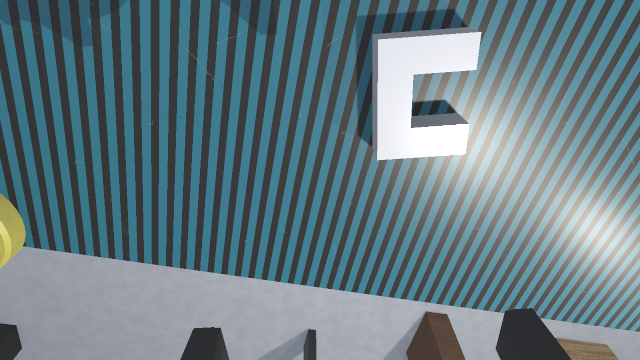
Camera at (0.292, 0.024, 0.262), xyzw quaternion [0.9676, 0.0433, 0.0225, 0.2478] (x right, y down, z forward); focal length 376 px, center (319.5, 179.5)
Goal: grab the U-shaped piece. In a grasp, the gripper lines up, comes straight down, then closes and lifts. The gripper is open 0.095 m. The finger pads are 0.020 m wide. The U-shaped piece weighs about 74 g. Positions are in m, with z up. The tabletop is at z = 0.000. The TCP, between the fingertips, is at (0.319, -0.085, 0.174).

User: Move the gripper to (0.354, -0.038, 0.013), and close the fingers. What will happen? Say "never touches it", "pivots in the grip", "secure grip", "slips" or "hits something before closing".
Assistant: secure grip

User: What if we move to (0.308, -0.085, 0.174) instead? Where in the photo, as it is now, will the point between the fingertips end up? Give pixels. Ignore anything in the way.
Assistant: (329, 336)

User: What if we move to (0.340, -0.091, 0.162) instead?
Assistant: (409, 324)
